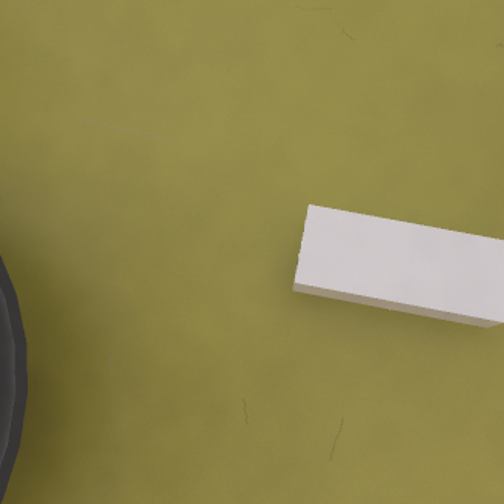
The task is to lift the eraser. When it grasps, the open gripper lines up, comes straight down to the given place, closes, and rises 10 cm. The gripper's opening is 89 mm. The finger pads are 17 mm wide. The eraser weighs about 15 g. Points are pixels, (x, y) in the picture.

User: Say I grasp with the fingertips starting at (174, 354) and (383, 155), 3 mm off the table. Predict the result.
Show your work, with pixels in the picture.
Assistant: Way in: clear.
The fingers overlap it by 10 mm from their tips.
They meet a corner or a slope.
That's too steep for friction to hold.
Answer: It slips out as the fingers close.
